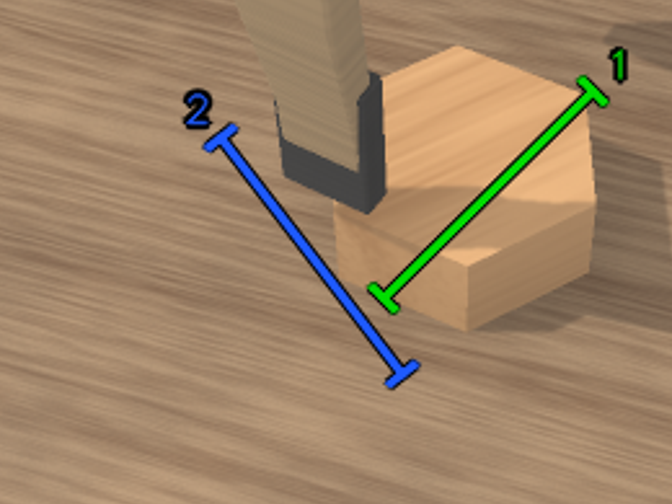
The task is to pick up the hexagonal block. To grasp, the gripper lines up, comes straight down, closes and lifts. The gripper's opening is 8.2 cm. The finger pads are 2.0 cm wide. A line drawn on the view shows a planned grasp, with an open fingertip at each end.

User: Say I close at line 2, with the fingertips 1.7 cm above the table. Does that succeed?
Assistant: No
